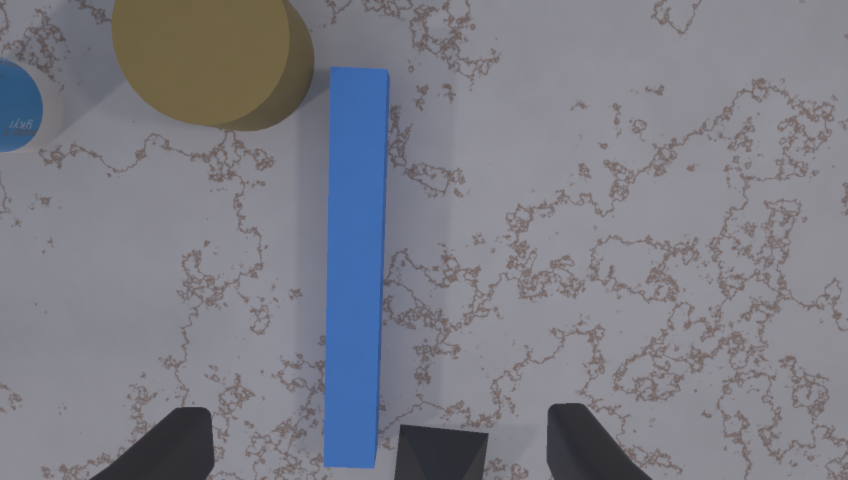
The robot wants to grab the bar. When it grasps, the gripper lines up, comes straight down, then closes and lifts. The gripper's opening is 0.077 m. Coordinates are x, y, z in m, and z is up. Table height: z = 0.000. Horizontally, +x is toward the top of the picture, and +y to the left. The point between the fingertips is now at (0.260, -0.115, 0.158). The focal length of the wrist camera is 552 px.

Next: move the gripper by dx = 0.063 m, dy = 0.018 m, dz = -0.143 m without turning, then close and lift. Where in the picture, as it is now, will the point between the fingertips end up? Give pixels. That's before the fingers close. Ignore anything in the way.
(362, 161)

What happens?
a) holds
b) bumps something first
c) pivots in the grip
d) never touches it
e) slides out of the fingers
a

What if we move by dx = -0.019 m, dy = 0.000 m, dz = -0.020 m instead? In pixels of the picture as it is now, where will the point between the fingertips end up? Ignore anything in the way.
(386, 466)

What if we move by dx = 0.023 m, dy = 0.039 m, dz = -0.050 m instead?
(266, 289)

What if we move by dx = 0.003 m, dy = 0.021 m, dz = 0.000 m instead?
(286, 426)
